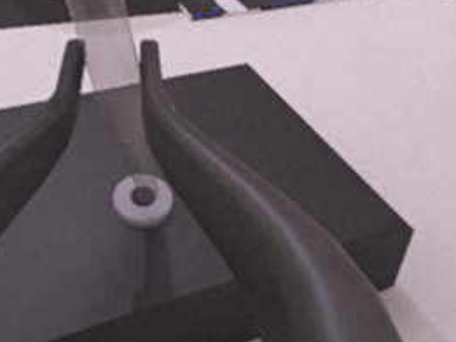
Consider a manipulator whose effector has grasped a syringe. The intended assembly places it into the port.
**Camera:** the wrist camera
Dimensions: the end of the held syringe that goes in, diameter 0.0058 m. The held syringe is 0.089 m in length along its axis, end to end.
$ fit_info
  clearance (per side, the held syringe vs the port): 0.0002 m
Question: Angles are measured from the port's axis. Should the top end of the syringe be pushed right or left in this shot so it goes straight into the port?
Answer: Right.
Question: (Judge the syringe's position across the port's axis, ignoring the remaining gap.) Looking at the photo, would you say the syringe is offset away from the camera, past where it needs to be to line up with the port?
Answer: No
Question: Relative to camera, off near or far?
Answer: Near
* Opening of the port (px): [142, 196]
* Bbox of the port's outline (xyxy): [130, 186, 155, 207]
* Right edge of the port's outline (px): [155, 196]
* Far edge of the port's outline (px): [143, 186]
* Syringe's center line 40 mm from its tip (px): [108, 48]
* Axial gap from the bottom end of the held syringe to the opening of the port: 5 mm
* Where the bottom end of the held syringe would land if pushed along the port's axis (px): [148, 211]
